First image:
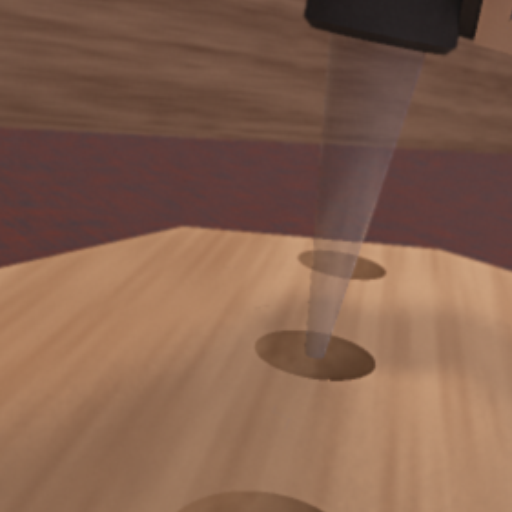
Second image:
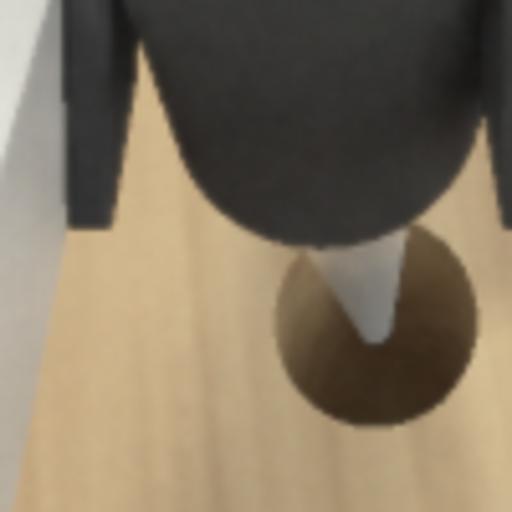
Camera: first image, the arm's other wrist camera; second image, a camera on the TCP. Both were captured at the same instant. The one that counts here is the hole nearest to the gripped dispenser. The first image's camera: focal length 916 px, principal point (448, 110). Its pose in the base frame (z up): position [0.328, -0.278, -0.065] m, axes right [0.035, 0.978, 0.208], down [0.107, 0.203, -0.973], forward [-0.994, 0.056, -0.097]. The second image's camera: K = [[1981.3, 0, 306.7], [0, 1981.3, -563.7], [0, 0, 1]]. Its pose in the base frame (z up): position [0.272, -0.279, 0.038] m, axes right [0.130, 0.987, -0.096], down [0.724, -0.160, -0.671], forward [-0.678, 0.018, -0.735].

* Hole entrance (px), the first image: (315, 354)
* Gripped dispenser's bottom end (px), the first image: (314, 354)
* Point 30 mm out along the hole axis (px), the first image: (366, 105)
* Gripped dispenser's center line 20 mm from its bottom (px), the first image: (348, 189)
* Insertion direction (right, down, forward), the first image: [-0.21, 0.97, 0.10]
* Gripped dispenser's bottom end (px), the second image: (374, 326)
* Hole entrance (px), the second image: (375, 318)
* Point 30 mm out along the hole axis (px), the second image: (339, 142)
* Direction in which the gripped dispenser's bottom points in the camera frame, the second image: [0.10, 0.67, 0.74]
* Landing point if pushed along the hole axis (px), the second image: (374, 326)
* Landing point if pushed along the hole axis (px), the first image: (314, 355)

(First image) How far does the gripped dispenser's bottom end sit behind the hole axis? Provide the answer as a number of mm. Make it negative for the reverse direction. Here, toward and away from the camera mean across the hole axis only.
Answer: -0.6

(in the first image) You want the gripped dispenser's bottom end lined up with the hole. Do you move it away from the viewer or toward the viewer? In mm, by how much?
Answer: 0.6 mm away
